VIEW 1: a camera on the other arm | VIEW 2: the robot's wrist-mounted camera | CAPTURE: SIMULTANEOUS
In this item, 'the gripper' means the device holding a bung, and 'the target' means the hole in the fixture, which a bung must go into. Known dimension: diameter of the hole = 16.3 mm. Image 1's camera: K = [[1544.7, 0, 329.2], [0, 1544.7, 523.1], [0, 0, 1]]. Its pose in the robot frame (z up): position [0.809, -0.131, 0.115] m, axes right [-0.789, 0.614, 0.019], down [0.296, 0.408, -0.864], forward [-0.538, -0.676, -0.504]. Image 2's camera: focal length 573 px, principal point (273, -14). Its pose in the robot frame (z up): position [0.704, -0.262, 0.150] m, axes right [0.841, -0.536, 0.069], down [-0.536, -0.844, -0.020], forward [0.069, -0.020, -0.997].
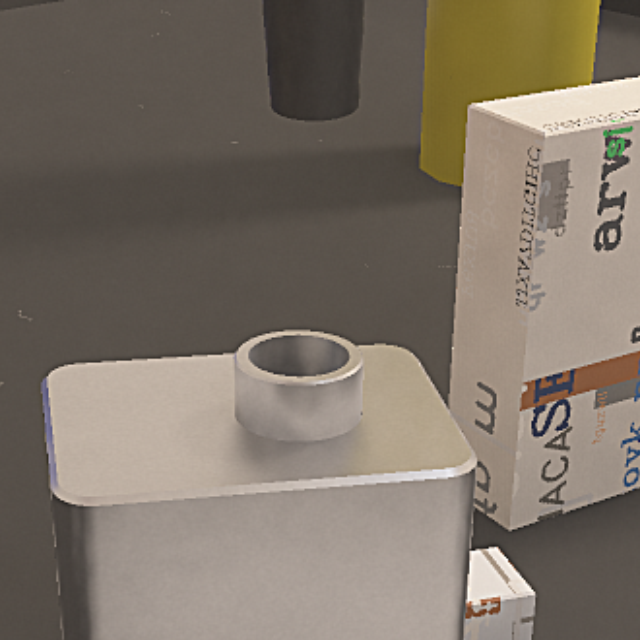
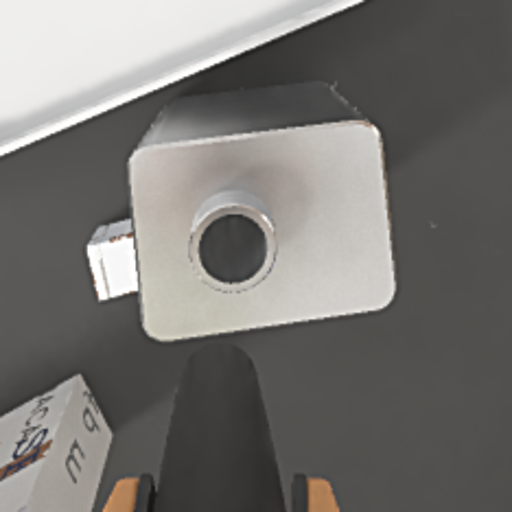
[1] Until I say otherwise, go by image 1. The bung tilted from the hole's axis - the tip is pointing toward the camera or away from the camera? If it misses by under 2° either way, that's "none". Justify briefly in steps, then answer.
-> Tip at (314, 104)
10 mm back along its center line: (314, 38)
If it were straight, that would be at (315, 36)
The difference has a component of 1.6 px toward the camera
At about 1.58 px/mm, that's 1.6 / 1.58 = 1.0 mm
Its rear end leans asin(1.0 / 10) = 6° that way, so its tip points away from the camera
Answer: away

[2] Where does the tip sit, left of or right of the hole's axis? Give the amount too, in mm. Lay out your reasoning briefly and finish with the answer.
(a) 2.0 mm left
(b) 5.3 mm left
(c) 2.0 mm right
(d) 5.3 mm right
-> Tip at (314, 104), hole at (298, 355)
Gap along the axis ≈ 38.5 mm
Pushed straight in, it lands at (311, 340)
Its miss has a component of 12.2 px right
Scale that way ≈ 6.19 px/mm
Offset = 12.2 / 6.19 = 2.0 mm
Answer: c

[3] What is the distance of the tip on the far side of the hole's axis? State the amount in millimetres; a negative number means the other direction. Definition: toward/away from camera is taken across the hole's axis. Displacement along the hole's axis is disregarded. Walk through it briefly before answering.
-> Image 1: tip at (314, 104), hole at (298, 355)
Image 2: tip at (218, 384), hole at (233, 248)
Let g be the gap along the axis, d the offset away from image 1's camera, and s the offset to the right in image 1
s ≈ 2.0 mm
In image 1 it looks 37.6 mm out along the axis: 0.91 g + 0.41 d = 37.6
In image 2 it looks 20.6 mm out along the axis: 0.4 g + 0.91 d - 0.08 s = 20.6
Solving: g = 38.7 mm, d = 5.8 mm
Answer: 5.8
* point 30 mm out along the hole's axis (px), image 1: (300, 171)
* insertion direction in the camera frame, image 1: [-0.02, 0.86, 0.50]
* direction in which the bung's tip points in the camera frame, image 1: [0.00, 0.81, 0.59]
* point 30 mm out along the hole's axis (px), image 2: (233, 320)
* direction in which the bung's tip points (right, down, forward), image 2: [-0.10, 0.12, 0.99]
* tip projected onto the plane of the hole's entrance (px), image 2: (222, 274)
